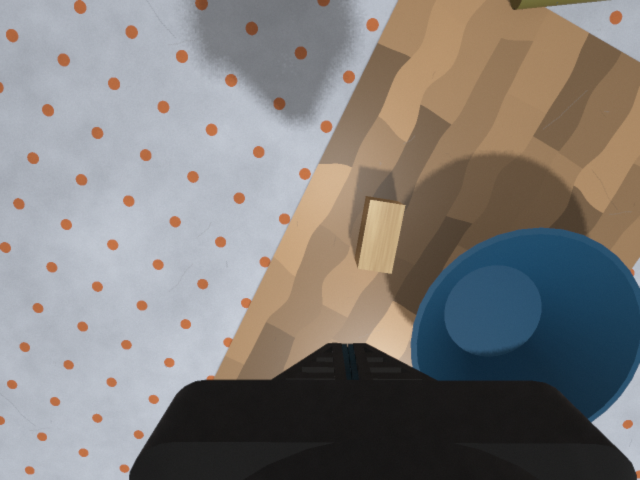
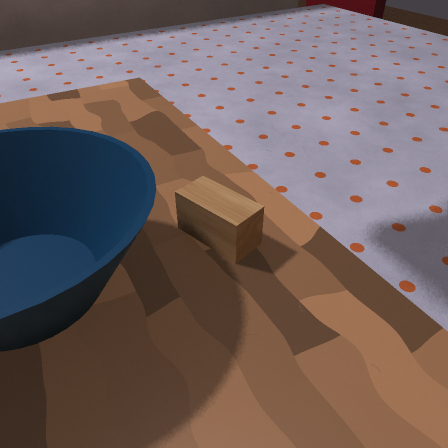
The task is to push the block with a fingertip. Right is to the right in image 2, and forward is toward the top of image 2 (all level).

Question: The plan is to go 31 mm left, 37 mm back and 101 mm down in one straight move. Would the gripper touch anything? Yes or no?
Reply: Yes
